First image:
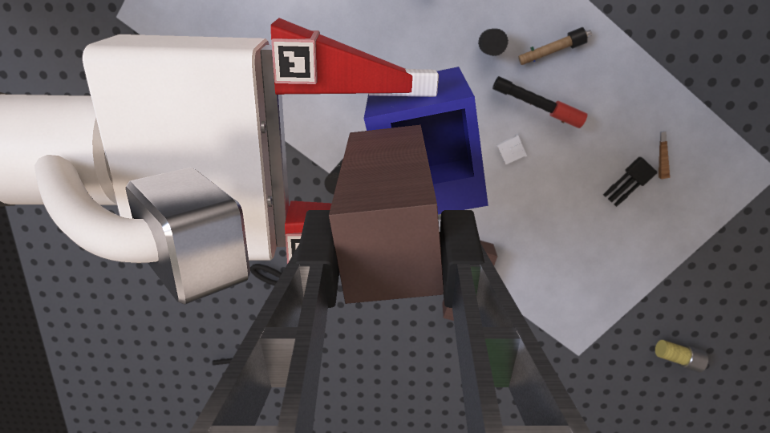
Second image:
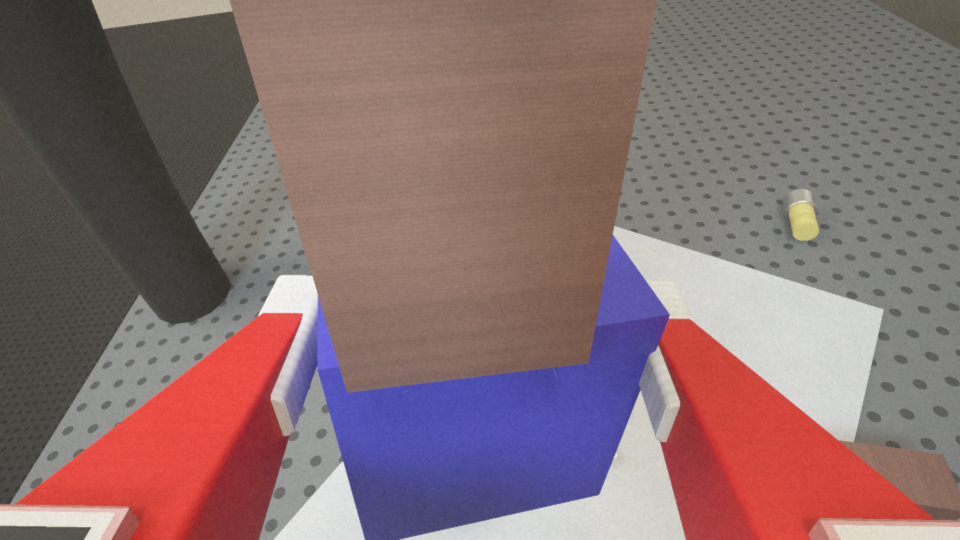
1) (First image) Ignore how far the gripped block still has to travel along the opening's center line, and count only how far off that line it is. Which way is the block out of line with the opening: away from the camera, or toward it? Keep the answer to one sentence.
It is out of line away from the camera.
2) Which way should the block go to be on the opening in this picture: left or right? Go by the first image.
right
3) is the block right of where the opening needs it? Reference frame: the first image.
no
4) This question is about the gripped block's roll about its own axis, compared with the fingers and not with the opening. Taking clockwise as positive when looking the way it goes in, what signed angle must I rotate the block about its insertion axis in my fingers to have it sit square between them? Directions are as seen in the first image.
6°
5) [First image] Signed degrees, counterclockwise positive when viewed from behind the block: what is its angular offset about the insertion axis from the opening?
-5
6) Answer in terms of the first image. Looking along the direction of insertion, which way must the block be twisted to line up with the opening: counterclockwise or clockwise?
counterclockwise
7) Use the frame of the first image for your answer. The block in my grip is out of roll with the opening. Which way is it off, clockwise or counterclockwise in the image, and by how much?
Clockwise, by 5°.
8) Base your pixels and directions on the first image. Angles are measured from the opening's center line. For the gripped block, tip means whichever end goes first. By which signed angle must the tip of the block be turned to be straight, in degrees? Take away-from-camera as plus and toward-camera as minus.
-3°
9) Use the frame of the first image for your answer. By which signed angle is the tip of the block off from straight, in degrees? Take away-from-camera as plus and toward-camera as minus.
+3°
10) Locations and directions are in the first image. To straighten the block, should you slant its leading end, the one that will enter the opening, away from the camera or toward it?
toward
